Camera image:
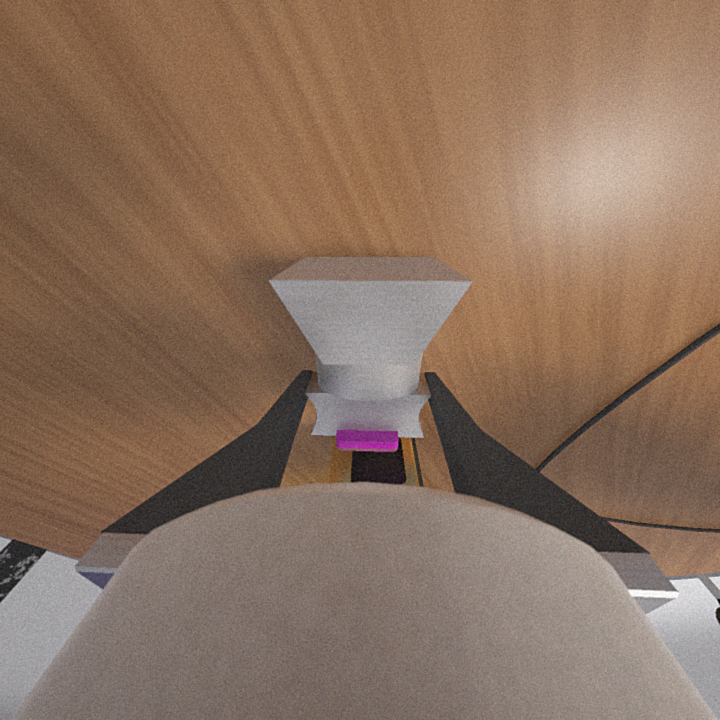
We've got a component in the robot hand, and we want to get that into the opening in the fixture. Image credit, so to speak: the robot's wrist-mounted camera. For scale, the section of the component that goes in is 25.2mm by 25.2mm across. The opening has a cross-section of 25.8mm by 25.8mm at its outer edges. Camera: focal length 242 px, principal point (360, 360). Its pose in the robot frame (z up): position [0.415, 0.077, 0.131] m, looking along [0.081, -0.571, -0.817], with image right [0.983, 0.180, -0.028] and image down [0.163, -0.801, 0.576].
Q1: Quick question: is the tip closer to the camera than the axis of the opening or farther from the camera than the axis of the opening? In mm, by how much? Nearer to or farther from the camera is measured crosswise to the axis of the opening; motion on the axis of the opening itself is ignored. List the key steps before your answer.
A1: Tip at (367, 433), opening at (377, 459)
Gap along the axis ≈ 17.9 mm
Pushed straight in, it lands at (372, 456)
Its miss has a component of 4.0 px farther from the camera
Scale that way ≈ 1.81 px/mm
Offset = 4.0 / 1.81 = 2.2 mm
=> farther, 2.2 mm
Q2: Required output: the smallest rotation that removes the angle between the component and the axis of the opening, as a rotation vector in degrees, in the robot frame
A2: [4, 1, 9]
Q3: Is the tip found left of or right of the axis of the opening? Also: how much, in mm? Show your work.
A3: Tip at (367, 433), opening at (377, 459)
Gap along the axis ≈ 17.9 mm
Pushed straight in, it lands at (372, 456)
Its miss has a component of 4.5 px left
Scale that way ≈ 2.01 px/mm
Offset = 4.5 / 2.01 = 2.2 mm
=> left, 2.2 mm
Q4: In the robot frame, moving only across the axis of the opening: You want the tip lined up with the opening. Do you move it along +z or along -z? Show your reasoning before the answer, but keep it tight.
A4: Move right ≈ 2.2 mm, along [0.93, 0.33, -0.17]
Move farther from the camera ≈ -2.2 mm, along [-0.16, -0.06, -0.99]
z: 2.2 × -0.17 + -2.2 × -0.99 = 1.8 mm
=> +z
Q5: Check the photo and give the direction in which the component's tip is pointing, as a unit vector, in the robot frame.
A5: [0.18, -0.98, 0.08]
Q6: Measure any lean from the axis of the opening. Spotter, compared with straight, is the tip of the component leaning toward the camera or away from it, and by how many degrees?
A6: Toward the camera, 3°
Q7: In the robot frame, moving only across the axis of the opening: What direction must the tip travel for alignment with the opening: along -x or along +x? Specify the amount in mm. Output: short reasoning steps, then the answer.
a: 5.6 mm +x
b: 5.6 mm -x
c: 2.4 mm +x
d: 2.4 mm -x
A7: Move right ≈ 2.2 mm, along [0.93, 0.33, -0.17]
Move farther from the camera ≈ -2.2 mm, along [-0.16, -0.06, -0.99]
x: 2.2 × 0.93 + -2.2 × -0.16 = 2.4 mm
=> c
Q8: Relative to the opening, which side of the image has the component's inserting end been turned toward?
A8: Left
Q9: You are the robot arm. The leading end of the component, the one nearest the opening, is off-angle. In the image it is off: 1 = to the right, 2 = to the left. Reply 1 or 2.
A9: 2
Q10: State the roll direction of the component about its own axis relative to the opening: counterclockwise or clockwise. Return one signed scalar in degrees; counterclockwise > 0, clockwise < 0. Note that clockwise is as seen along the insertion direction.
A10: 0
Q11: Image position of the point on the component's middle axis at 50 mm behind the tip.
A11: (368, 334)
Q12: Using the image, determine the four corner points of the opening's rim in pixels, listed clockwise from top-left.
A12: (353, 439), (400, 435), (407, 484), (350, 487)
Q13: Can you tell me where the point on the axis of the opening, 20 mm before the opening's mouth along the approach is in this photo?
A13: (372, 433)
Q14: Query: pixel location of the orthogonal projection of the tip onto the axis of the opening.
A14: (372, 436)
